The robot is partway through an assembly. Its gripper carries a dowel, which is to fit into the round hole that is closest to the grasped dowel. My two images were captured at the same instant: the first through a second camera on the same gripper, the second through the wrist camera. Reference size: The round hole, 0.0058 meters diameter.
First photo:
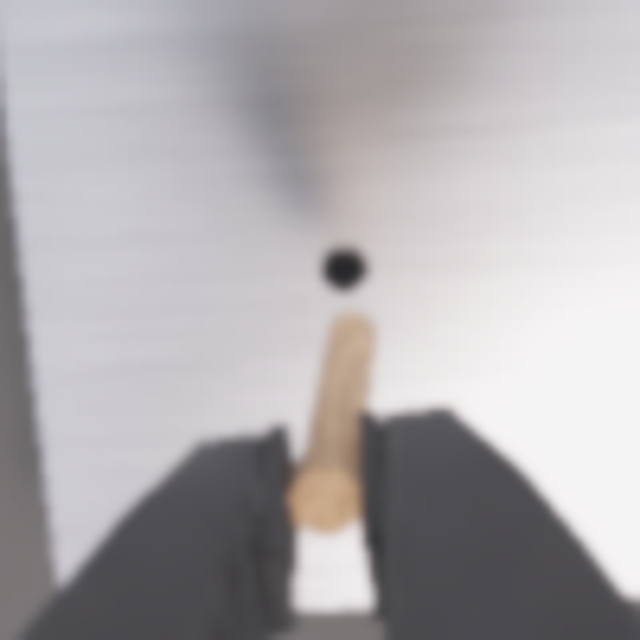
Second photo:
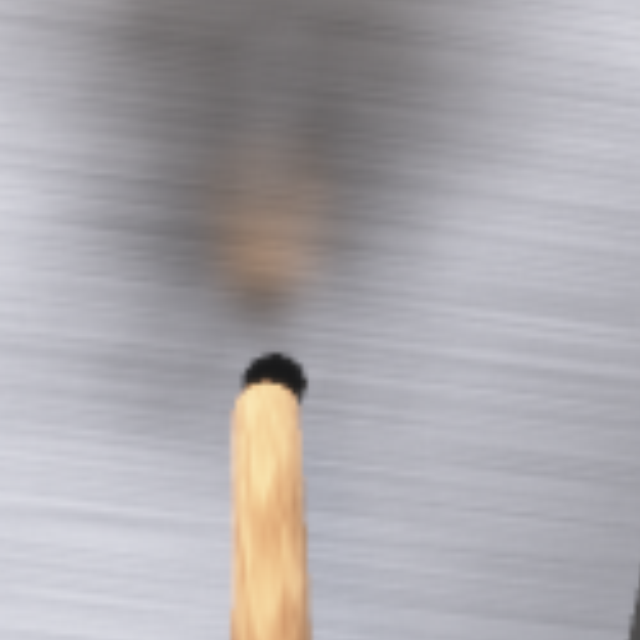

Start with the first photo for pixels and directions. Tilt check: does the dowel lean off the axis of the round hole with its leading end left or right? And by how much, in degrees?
right, 2°
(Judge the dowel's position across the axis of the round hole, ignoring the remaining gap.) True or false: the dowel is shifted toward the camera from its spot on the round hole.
False
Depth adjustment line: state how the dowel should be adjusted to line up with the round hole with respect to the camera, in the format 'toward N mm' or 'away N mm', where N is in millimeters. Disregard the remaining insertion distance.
toward 3 mm
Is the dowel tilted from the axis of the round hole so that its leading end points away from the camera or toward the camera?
away
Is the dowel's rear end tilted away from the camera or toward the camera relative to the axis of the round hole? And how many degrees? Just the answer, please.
toward, 4°
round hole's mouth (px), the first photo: (344, 269)
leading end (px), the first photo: (352, 334)
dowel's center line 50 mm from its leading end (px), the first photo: (329, 488)
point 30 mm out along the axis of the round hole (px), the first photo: (339, 353)
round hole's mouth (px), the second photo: (274, 384)
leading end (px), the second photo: (266, 413)
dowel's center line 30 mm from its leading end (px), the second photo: (270, 581)
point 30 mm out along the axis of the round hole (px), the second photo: (273, 508)
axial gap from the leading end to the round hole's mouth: 0.016 m
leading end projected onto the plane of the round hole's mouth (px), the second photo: (267, 354)
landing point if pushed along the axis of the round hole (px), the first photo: (354, 292)
